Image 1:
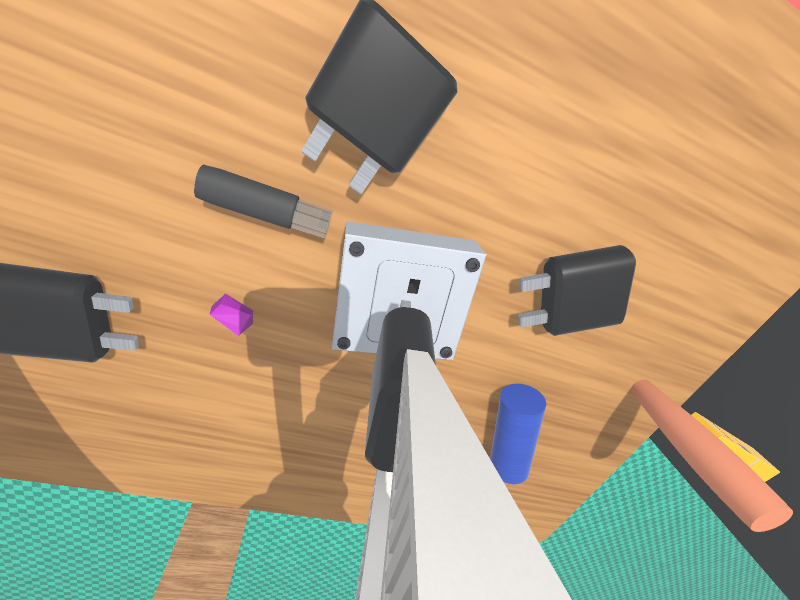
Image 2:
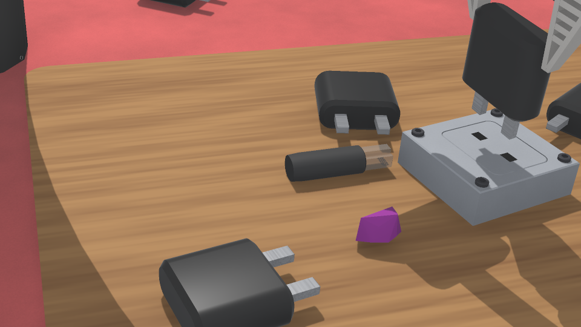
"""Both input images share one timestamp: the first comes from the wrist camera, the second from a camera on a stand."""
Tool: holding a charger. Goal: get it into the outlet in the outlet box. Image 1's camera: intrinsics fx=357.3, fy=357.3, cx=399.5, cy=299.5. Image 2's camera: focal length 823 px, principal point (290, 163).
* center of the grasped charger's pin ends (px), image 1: (399, 326)
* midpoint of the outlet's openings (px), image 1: (409, 306)
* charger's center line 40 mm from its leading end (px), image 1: (399, 397)
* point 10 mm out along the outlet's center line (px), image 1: (411, 317)
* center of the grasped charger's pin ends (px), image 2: (493, 123)
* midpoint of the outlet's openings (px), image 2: (493, 146)
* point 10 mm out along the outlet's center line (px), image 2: (497, 129)
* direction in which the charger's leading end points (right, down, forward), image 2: [-0.03, 0.77, 0.63]
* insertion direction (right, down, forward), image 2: [-0.06, 0.84, 0.53]
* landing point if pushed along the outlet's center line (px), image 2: (487, 150)
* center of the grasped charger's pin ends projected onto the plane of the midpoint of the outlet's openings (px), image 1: (396, 308)

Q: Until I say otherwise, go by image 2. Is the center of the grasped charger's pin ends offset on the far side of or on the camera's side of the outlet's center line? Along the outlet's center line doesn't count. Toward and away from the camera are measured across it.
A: camera's side

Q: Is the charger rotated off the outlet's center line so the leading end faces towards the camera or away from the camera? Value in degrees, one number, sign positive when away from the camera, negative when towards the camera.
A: 7
